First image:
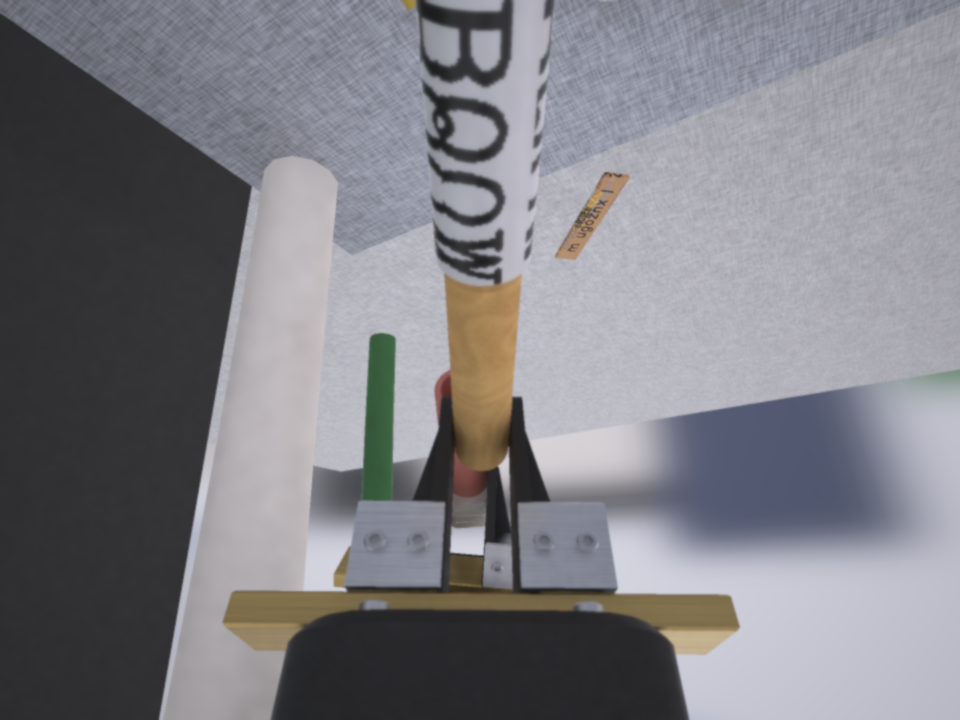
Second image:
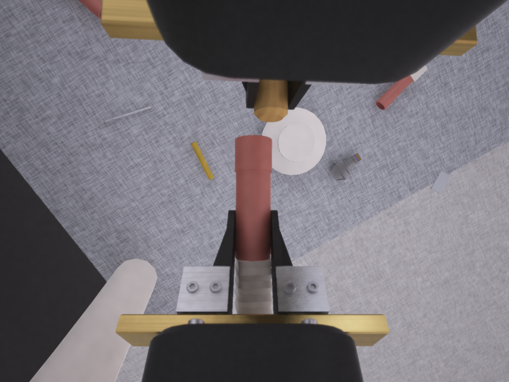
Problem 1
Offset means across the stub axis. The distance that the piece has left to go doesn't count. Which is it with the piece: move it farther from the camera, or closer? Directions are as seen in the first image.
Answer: Move it closer to the camera, 22.2 mm.
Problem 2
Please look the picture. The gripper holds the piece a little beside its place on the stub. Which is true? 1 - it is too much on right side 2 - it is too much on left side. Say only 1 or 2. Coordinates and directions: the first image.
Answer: 2
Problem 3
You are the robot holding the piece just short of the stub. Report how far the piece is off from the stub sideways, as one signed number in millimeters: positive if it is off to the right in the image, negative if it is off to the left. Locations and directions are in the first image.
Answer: -4.4 mm
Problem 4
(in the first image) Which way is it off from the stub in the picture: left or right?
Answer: Left
